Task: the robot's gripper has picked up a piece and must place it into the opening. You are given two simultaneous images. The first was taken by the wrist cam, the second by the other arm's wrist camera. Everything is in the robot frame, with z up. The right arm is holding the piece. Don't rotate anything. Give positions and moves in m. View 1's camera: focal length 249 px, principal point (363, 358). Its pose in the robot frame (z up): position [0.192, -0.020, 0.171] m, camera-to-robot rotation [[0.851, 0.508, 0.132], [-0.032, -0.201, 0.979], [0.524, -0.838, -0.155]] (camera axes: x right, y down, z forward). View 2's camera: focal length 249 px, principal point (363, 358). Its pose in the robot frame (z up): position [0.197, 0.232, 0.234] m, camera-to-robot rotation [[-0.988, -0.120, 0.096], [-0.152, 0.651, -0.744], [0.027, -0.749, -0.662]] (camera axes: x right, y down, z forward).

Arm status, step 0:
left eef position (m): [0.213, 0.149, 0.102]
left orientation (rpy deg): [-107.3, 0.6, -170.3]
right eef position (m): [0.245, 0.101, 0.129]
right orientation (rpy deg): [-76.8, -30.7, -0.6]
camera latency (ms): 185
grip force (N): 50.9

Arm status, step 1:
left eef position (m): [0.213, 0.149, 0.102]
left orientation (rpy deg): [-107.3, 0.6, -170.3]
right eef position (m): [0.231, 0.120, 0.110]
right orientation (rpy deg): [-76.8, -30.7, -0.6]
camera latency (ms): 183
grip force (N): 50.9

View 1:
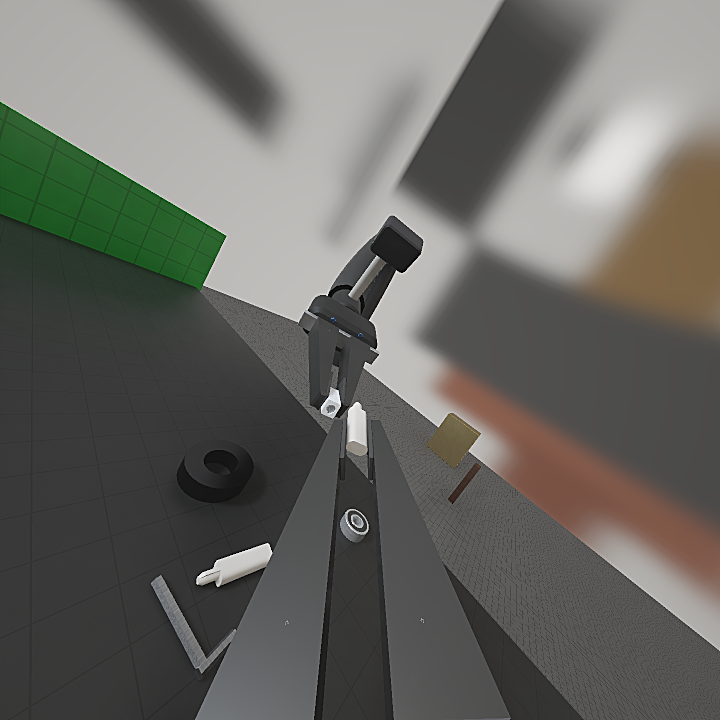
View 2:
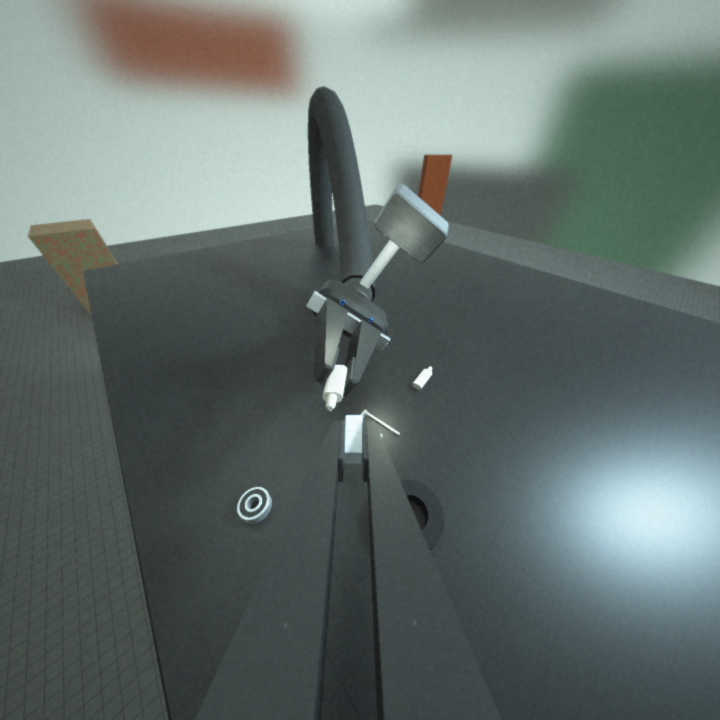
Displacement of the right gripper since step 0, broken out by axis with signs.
[-0.014, 0.019, -0.019]
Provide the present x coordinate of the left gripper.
0.213
